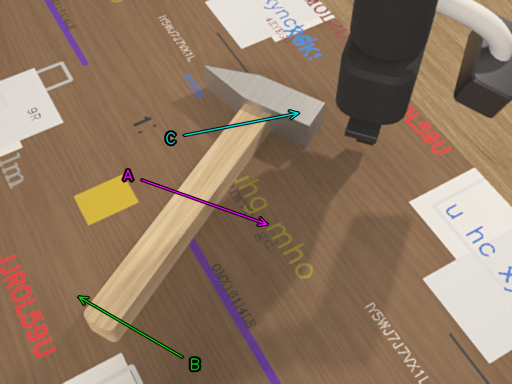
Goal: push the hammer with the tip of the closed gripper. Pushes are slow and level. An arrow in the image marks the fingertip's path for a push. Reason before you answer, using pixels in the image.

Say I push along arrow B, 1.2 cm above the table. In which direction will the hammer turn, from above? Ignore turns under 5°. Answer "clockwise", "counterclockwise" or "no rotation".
Center of mass: (261, 116)
Path: (182, 357) to (79, 297)
Looking along the push, its line passes 18.8 cm left of the center of mass.
Pushing on the left turns it clockwise.
Answer: clockwise
